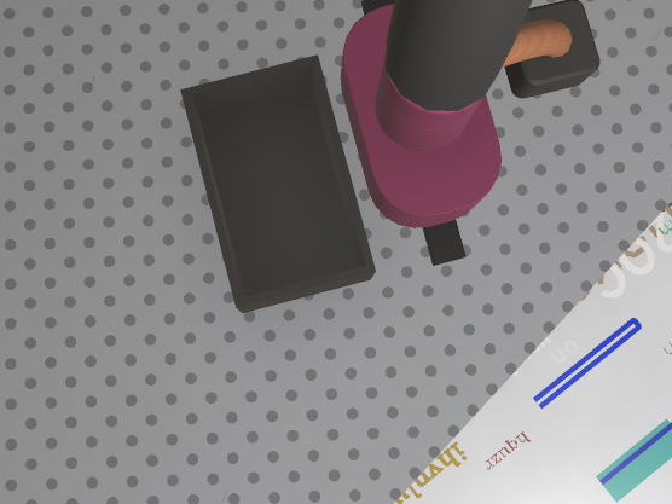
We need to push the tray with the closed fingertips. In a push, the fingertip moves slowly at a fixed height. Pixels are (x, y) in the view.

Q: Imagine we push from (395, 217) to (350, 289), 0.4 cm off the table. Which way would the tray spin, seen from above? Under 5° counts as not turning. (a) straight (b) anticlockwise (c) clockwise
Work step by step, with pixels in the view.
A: In the view, it goes mostly down.
The center of mass is at (279, 189). Projected to the push's height, it's at (280, 194).
The push's line passes right of the center of mass.
Pushing down, right of the center of mass, turns it clockwise.
Answer: c
